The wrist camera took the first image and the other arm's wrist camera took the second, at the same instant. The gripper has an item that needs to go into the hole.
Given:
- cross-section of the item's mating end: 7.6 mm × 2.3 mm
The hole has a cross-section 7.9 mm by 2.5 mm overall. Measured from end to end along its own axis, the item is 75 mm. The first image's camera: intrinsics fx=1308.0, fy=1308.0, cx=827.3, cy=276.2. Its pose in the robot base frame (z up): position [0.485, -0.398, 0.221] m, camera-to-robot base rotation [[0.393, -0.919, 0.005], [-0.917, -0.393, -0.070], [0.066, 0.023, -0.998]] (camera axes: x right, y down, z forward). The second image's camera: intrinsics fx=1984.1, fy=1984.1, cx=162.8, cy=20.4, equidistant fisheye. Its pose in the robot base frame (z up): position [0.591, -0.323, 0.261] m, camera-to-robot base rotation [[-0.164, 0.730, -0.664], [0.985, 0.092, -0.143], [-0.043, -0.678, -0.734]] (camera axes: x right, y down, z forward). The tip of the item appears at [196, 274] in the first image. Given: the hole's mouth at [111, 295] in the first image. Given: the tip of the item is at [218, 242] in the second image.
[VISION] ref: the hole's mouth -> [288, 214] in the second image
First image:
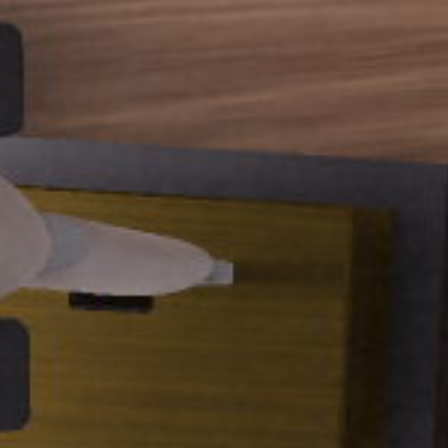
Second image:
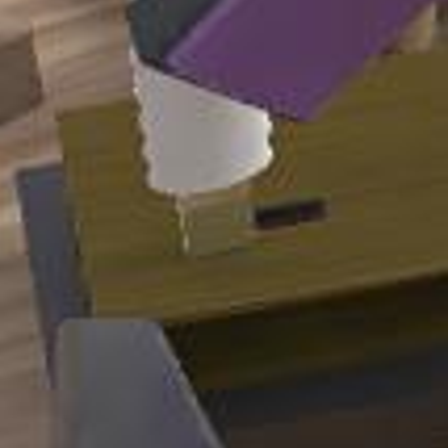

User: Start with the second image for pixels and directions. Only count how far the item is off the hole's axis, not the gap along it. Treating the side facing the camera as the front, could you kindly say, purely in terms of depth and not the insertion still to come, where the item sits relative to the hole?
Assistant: In front of it

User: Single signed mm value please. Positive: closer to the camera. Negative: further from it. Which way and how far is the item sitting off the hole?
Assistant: 4

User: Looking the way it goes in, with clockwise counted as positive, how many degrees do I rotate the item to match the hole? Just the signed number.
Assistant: +4

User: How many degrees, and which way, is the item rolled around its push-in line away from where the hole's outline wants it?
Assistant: 4° counterclockwise.

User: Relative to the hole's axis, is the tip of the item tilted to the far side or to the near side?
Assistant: far side

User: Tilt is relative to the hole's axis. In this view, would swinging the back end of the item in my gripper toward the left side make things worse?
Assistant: Yes
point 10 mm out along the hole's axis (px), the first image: [61, 299]
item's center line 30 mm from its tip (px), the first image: [64, 254]
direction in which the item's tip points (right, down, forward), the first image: [-0.12, 0.05, 0.99]
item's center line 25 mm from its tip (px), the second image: [204, 116]
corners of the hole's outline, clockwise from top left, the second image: [252, 211], [319, 200], [324, 216], [257, 228]
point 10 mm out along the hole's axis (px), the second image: [289, 159]
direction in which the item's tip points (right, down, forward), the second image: [0.08, 0.61, 0.79]
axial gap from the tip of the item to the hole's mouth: 1 mm
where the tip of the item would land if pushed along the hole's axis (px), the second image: [218, 246]
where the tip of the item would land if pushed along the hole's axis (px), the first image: [198, 274]
